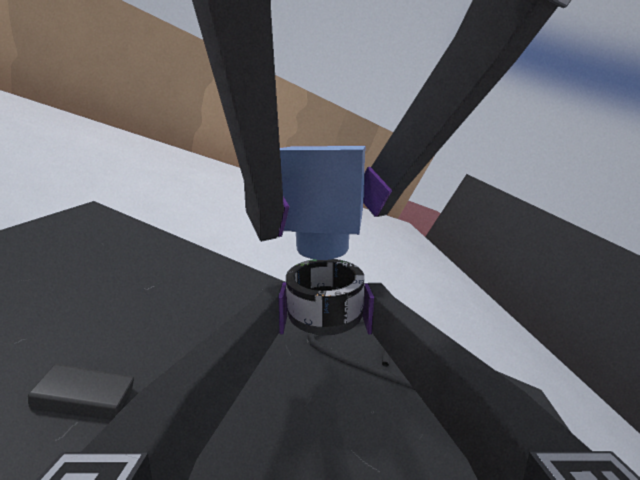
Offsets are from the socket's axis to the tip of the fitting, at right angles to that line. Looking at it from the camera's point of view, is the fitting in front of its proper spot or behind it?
behind
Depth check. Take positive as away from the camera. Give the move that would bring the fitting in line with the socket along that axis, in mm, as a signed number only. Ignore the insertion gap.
-7.3
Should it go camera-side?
Yes.
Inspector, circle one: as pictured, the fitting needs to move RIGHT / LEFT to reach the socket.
Right
